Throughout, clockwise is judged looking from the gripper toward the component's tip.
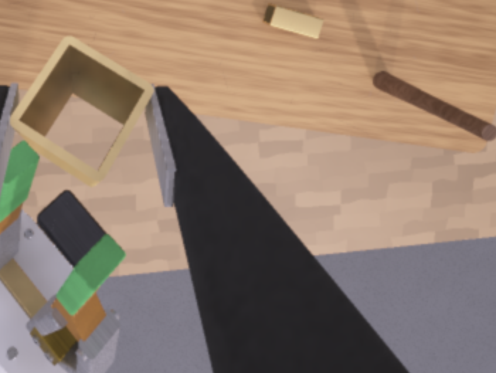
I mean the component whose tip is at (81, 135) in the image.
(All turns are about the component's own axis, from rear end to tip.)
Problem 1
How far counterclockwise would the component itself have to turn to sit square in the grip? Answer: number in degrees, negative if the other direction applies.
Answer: 32

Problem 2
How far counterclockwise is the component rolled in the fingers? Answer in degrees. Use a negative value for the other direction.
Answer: -32
